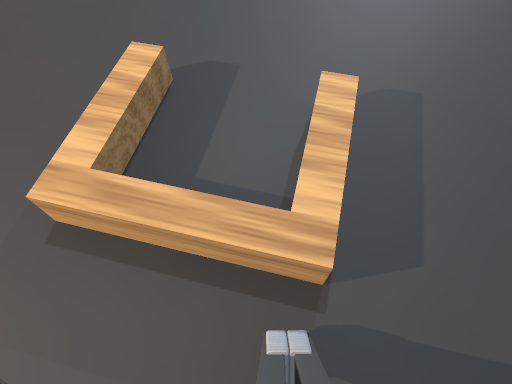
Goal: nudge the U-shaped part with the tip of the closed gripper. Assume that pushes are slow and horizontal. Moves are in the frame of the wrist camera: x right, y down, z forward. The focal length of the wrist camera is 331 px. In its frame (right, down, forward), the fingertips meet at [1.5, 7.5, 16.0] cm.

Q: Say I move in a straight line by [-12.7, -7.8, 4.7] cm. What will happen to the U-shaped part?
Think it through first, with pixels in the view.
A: The push goes from [286, 347] to [75, 187].
In the view, it goes mostly left.
The center of mass is at [205, 166]. Projected to the push's height, it's at [206, 171].
The push's line passes below the center of mass.
Pushing left, below the center of mass, turns it clockwise.
Answer: It slides, and turns clockwise by about 10° (seen from above).
